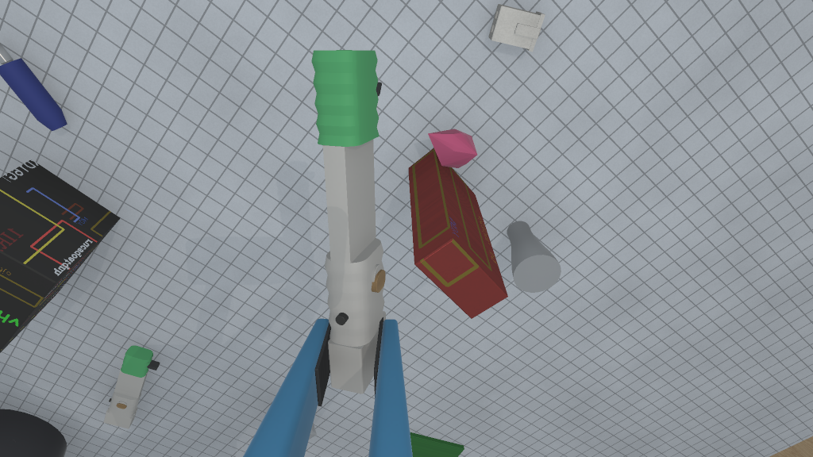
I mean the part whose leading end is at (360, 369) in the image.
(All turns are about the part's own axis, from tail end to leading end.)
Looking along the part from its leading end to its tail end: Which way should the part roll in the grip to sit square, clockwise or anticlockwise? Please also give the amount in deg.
clockwise, 17°

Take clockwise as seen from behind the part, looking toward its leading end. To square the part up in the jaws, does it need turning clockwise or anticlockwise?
anticlockwise
